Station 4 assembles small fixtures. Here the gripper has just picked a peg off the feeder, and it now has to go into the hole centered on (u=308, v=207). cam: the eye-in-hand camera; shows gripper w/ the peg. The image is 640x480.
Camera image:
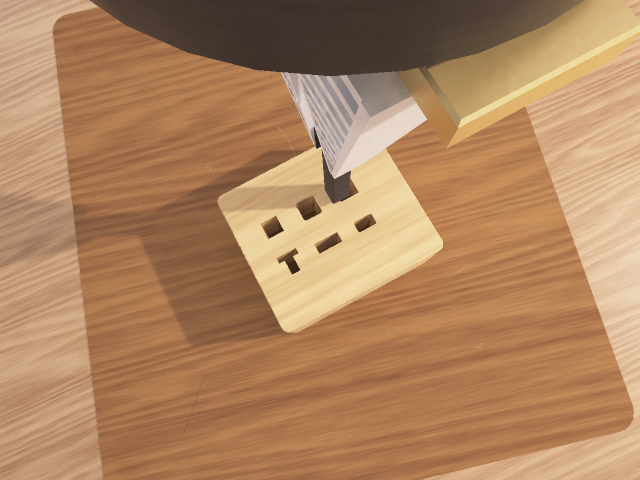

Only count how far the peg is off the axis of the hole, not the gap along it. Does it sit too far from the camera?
Yes.
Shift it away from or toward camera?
Toward
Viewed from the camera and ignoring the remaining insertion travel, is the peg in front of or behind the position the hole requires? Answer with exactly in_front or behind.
behind
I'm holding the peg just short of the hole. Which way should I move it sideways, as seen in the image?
Left.
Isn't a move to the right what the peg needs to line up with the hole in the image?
No
